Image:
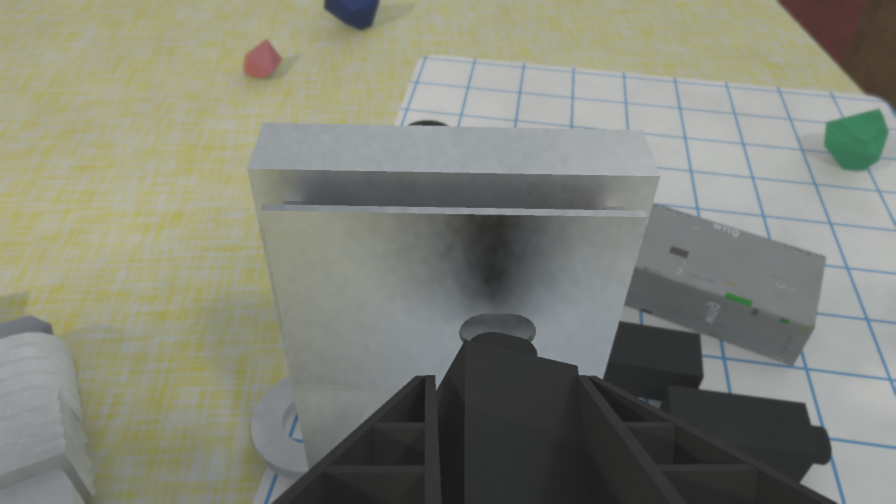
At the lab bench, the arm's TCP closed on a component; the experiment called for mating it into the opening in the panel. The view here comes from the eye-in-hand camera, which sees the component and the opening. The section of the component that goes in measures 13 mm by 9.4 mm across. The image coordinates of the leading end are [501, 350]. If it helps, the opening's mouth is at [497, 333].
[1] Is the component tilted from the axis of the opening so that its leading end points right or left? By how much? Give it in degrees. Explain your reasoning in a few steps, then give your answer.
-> Leading end at [501, 350]
20 mm back along its center line: [505, 451]
If it were straight, that would be at [508, 449]
The difference has a component of 3.6 px left
At about 6.38 px/mm, that's 3.6 / 6.38 = 0.6 mm
Its back end leans asin(0.6 / 20) = 2° that way, so its leading end points right
Answer: 2 degrees right
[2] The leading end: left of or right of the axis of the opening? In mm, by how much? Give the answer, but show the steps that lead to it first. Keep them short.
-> Leading end at [501, 350], opening at [497, 333]
Gap along the axis ≈ 5.8 mm
Pushed straight in, it lands at [499, 325]
Its miss has a component of 2.3 px right
Scale that way ≈ 5.43 px/mm
Offset = 2.3 / 5.43 = 0.4 mm
Answer: 0.4 mm right
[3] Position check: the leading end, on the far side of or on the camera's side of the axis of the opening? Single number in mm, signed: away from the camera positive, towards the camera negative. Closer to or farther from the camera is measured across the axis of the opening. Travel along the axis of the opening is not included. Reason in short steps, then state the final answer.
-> Leading end at [501, 350], opening at [497, 333]
Gap along the axis ≈ 5.8 mm
Pushed straight in, it lands at [499, 325]
Its miss has a component of 7.5 px towards the camera
Scale that way ≈ 3.56 px/mm
Offset = 7.5 / 3.56 = 2.1 mm
Answer: -2.1
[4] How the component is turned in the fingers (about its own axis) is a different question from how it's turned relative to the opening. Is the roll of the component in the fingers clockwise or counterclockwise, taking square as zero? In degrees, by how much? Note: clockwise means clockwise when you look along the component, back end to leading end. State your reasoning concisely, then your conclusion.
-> Across its leading end, its midline runs from [468, 342] to [532, 357]
Square in the fingers, that would run from [466, 349] to [535, 351]
So it's rolled about 17° clockwise
Answer: 17 degrees clockwise
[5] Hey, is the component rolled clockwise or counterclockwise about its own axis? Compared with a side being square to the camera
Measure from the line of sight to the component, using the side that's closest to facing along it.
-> clockwise
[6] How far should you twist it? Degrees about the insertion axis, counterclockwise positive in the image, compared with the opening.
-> +17
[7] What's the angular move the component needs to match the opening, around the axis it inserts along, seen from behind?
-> 17 degrees counterclockwise
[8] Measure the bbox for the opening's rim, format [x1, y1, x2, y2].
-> [459, 313, 535, 351]
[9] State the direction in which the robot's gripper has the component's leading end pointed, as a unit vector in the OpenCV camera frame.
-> [0.02, -0.70, 0.72]
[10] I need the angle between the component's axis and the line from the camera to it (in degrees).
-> 52
